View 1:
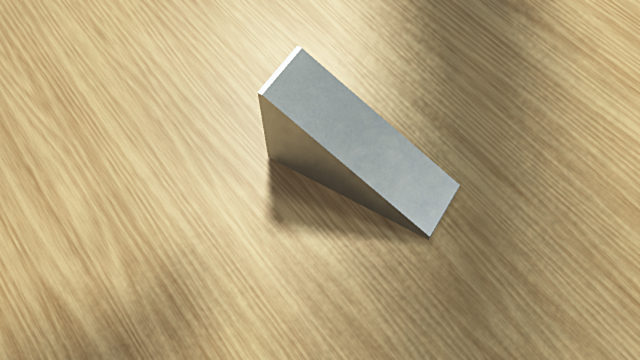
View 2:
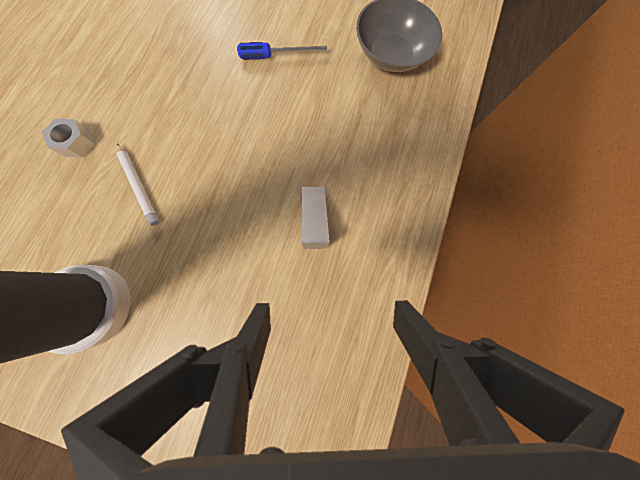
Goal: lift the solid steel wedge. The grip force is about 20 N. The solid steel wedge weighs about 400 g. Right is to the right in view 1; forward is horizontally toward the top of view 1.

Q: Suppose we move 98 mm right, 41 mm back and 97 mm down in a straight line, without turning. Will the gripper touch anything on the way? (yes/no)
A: no
